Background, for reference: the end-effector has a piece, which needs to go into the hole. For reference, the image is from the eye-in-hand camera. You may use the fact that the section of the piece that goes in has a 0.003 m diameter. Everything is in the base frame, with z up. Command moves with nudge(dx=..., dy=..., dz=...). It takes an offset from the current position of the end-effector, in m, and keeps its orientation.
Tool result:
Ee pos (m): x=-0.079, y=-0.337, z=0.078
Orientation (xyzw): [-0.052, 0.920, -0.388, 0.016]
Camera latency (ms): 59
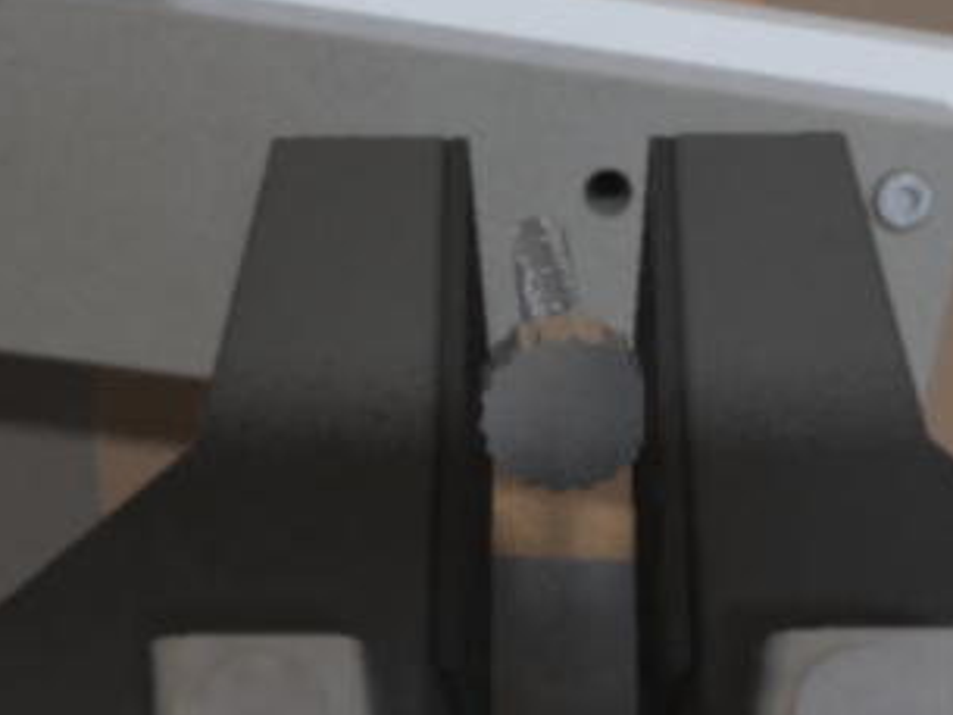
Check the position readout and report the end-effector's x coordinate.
-0.079 m
